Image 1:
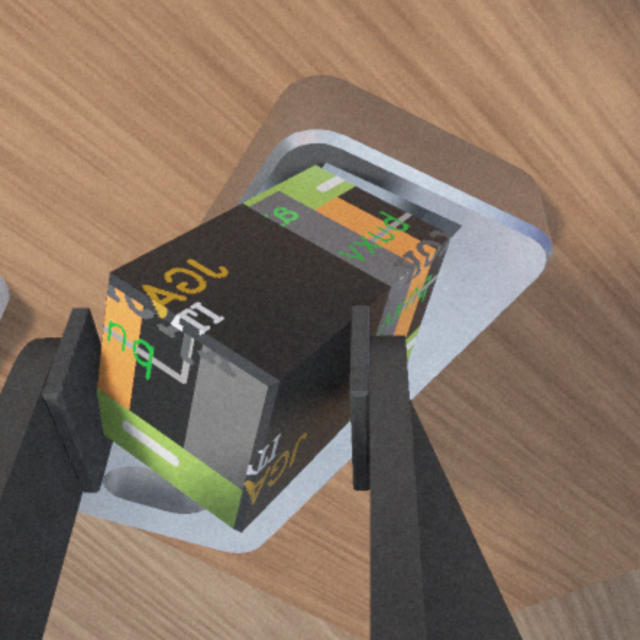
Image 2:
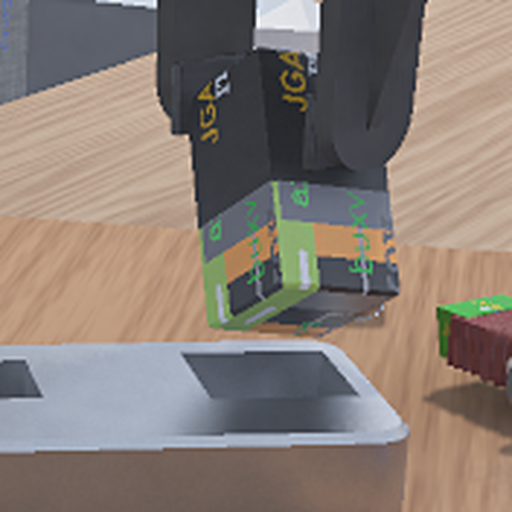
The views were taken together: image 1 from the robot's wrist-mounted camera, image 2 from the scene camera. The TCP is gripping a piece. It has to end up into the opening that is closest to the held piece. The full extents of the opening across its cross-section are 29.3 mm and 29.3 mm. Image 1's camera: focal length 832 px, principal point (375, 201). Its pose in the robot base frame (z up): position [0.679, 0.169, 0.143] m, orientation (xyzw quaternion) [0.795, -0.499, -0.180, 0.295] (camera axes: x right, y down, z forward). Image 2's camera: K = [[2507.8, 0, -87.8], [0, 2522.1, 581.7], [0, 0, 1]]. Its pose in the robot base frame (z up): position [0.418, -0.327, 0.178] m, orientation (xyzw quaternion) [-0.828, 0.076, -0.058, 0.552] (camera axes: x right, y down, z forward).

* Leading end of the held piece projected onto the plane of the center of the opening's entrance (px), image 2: (299, 370)
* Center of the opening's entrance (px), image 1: (356, 245)
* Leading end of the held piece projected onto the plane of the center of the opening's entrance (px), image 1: (365, 219)
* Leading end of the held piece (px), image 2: (303, 313)
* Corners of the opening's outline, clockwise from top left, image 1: (326, 162), (462, 225), (381, 315), (253, 264)
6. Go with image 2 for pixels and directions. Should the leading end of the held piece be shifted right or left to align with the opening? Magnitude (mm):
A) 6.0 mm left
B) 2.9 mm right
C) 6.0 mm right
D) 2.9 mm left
A
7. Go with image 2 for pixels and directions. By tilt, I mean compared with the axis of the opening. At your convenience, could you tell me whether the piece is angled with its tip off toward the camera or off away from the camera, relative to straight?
Toward
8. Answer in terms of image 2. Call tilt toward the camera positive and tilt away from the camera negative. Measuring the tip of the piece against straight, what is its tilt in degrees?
+34°
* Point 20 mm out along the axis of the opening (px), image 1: (354, 324)
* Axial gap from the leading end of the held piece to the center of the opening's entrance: 11.6 mm
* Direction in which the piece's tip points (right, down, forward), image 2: [0.07, 0.98, -0.21]
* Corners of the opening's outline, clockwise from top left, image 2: (180, 353), (322, 350), (360, 395), (211, 399)
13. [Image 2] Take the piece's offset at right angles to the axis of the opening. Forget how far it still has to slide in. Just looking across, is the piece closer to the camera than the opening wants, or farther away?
farther away
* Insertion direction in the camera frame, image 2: [-0.01, 0.92, 0.38]
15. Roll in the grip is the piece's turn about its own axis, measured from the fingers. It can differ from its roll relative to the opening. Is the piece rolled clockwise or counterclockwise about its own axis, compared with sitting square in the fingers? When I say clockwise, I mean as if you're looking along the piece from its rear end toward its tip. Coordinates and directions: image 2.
Clockwise
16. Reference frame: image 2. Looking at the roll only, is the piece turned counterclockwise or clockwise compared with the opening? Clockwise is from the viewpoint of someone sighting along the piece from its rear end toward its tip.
Counterclockwise
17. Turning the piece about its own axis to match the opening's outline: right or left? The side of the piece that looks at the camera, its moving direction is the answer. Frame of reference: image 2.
Left
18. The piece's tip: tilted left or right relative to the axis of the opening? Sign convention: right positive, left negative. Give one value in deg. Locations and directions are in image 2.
+10
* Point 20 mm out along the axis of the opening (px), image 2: (275, 275)
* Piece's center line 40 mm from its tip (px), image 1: (217, 374)
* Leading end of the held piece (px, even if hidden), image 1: (364, 262)
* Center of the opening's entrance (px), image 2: (268, 373)
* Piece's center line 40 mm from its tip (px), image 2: (283, 121)
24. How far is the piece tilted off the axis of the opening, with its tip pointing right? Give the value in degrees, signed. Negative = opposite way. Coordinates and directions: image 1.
+30
